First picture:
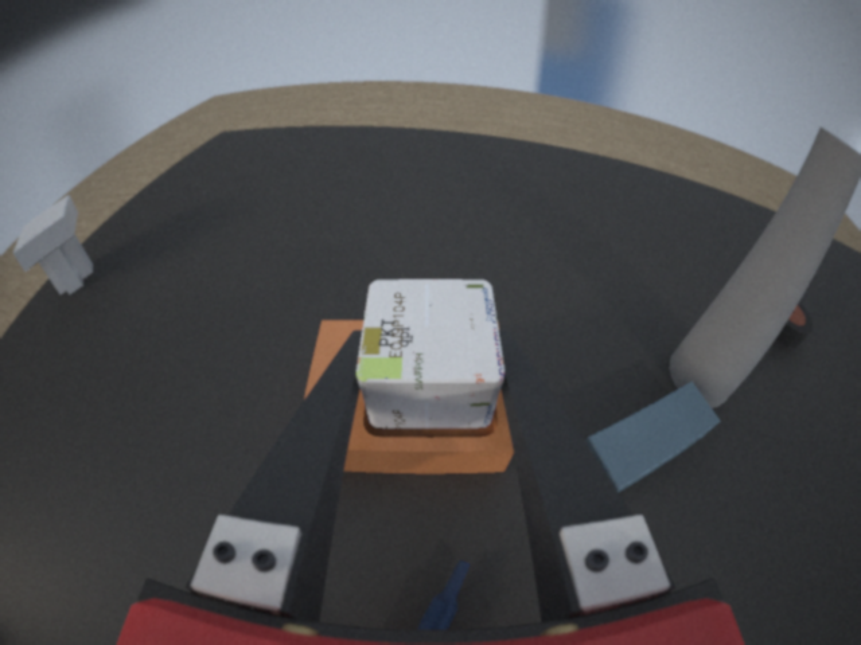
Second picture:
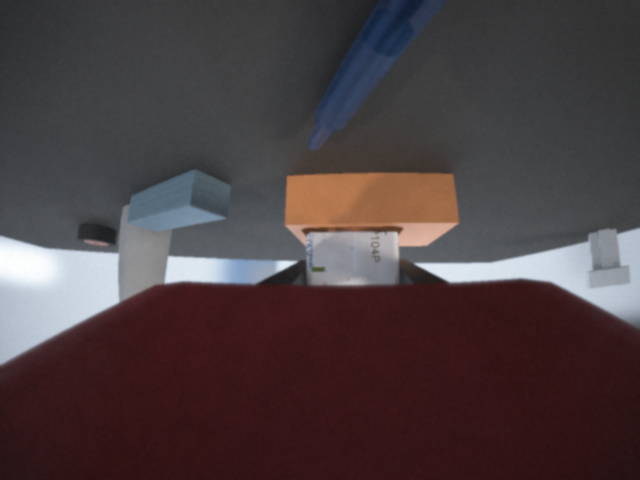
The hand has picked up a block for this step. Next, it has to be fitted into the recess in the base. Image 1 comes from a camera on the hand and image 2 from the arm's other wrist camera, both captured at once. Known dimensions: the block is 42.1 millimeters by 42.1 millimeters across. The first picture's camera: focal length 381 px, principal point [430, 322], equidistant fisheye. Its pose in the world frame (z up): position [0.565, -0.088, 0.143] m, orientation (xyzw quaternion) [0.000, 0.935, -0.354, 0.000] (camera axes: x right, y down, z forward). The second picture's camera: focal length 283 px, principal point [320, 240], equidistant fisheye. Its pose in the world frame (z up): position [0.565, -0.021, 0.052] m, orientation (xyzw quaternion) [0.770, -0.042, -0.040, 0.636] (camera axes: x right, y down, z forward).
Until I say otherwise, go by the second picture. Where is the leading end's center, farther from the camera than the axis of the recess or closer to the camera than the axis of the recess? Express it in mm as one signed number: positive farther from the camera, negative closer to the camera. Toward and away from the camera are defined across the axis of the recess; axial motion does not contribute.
0
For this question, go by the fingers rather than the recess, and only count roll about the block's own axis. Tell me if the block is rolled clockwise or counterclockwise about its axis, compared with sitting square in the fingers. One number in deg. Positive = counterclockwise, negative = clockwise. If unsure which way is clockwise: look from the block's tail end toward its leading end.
0
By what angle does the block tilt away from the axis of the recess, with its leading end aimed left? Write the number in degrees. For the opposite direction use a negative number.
0
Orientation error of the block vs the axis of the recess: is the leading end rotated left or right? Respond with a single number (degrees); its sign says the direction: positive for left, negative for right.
0
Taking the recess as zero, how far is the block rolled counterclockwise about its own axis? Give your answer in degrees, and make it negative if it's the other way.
0
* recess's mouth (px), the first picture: [430, 379]
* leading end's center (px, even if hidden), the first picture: [430, 377]
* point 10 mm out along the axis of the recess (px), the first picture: [430, 364]
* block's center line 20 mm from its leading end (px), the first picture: [430, 344]
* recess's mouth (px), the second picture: [352, 237]
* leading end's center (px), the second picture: [352, 239]
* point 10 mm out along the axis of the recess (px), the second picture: [352, 256]
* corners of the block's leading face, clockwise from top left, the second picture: [307, 232], [397, 230], [386, 245], [318, 246]
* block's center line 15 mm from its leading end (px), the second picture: [352, 268]
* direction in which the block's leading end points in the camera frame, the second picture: [0.01, -0.98, 0.19]
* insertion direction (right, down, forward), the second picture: [0.01, -0.98, 0.19]
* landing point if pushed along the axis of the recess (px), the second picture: [352, 237]
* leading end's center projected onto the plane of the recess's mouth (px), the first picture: [430, 379]
